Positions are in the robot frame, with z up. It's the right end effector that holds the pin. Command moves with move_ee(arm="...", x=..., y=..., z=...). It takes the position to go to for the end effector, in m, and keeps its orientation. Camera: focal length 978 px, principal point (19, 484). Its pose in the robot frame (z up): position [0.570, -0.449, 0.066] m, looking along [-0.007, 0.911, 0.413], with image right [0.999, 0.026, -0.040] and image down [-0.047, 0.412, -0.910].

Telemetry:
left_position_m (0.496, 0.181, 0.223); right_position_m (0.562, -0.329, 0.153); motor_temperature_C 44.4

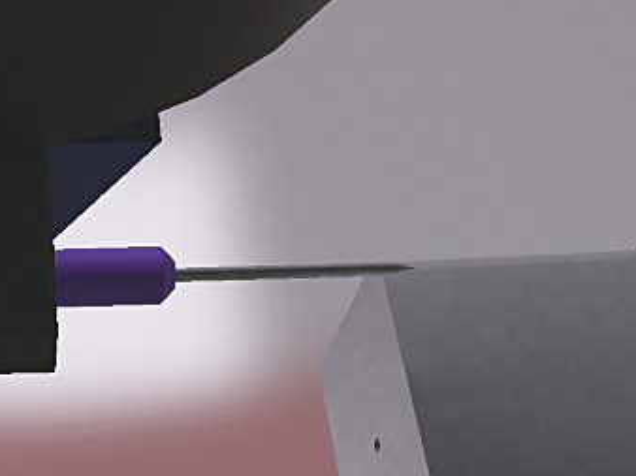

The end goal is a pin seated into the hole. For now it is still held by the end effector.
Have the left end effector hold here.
move_ee(arm="left", x=0.496, y=0.181, z=0.223)
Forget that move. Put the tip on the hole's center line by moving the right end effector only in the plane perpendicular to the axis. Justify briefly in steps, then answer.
Now at (0.562, -0.329, 0.153)
Move by (0.000, 0.028, -0.015)
x: 0.562 + 0.000 = 0.562
y: -0.329 + 0.028 = -0.301
z: 0.153 - 0.015 = 0.138
So: move_ee(arm="right", x=0.562, y=-0.301, z=0.138)
